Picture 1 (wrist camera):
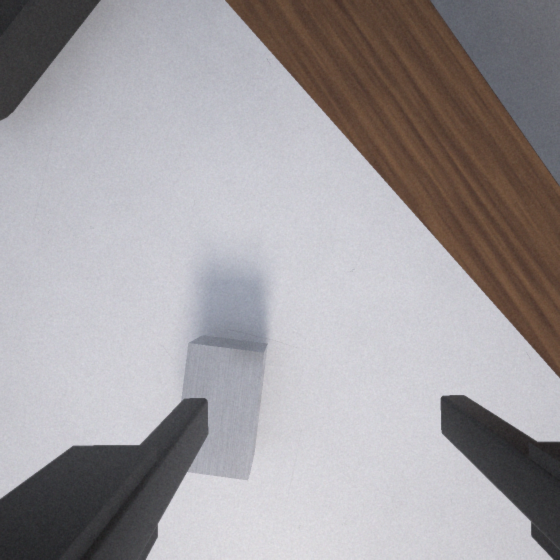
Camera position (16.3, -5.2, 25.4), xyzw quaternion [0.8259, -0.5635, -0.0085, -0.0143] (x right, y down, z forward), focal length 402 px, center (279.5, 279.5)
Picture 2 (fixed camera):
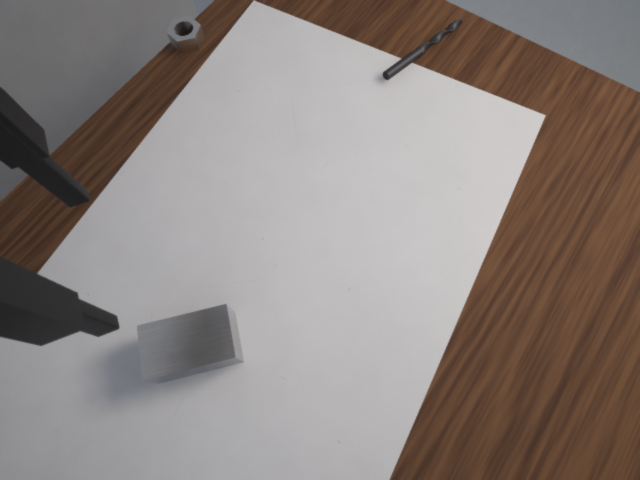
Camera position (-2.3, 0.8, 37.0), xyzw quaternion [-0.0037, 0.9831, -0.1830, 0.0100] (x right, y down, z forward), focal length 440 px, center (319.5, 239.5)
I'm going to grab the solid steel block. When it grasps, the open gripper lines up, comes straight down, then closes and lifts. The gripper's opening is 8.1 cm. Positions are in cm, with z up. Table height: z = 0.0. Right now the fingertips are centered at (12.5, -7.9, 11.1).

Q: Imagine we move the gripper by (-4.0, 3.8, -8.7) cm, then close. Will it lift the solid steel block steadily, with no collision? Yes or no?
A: Yes

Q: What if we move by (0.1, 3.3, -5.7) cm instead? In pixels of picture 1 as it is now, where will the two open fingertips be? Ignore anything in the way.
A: (172, 353) and (335, 351)

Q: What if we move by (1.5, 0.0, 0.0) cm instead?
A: (224, 377) and (455, 374)

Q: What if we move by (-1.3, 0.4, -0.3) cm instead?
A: (186, 443) and (412, 441)

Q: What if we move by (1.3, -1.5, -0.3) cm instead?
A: (260, 396) and (488, 393)

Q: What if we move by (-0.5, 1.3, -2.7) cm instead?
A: (188, 396) and (382, 393)

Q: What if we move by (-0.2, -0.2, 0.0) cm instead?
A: (213, 424) and (444, 422)

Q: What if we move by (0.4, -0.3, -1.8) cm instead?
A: (228, 395) and (433, 393)
